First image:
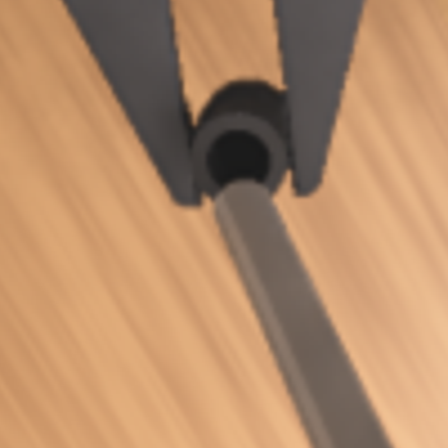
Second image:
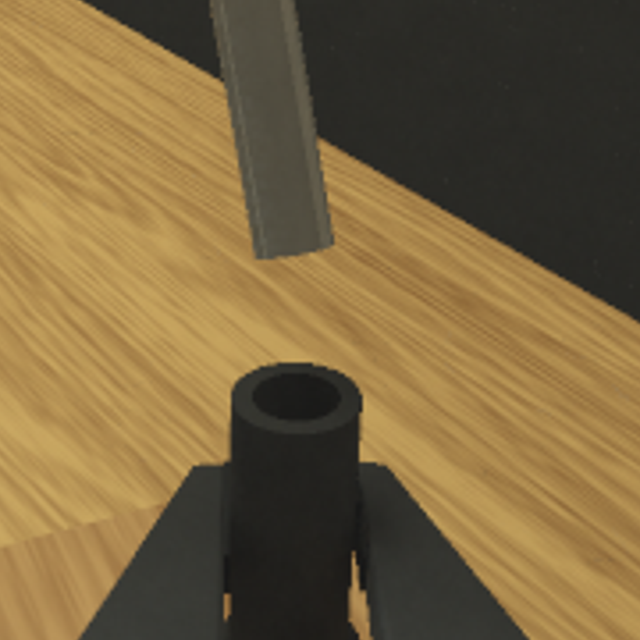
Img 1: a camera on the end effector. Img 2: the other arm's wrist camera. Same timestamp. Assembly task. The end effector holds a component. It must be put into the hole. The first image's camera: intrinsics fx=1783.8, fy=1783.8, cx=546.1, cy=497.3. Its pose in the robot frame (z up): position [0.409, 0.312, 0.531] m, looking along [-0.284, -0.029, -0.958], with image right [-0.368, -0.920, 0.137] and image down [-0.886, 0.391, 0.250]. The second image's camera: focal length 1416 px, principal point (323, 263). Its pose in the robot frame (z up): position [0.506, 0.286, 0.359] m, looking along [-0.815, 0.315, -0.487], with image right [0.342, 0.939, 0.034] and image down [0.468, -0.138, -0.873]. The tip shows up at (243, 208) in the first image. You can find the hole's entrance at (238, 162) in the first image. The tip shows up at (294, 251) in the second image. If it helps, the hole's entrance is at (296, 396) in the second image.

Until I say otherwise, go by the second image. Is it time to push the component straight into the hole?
Not yet. Tilt the component's back end 12° to the right and 20° toward the viewer, pivoting on its tip. Shift the component 0.7 mm to the right and 4.7 mm toward the viewer. Then slide it straight in.
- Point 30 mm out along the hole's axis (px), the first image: (231, 186)
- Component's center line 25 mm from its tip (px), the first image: (285, 301)
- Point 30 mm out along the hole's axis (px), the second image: (306, 116)
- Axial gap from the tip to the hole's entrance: 13.9 mm
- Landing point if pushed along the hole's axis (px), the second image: (290, 371)
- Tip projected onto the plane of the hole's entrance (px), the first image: (246, 196)
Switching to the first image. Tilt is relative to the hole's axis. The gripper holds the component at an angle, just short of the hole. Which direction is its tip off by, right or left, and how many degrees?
Left, 12 degrees
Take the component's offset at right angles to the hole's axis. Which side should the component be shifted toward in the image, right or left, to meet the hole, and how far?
Left, 0.8 mm
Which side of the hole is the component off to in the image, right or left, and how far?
Right, 0.8 mm
